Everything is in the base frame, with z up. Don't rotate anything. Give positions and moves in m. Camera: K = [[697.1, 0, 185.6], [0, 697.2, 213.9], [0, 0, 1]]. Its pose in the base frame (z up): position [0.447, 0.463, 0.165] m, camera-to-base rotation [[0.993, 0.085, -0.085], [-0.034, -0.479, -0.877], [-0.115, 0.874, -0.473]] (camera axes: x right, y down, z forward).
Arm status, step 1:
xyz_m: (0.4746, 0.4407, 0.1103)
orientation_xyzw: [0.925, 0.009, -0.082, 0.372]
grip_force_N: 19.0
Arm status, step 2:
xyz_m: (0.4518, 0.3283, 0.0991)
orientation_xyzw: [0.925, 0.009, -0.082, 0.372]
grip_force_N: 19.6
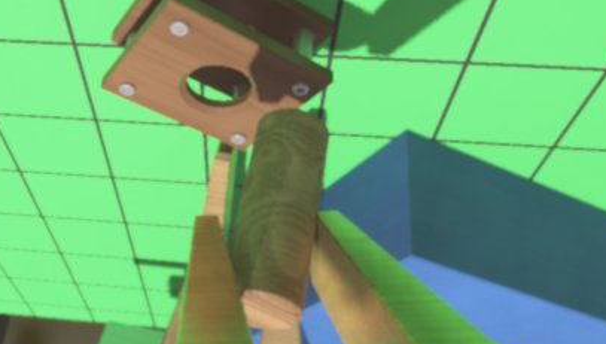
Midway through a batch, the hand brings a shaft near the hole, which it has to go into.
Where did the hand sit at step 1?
(0.4746, 0.4407, 0.1103)
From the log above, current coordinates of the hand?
(0.4518, 0.3283, 0.0991)
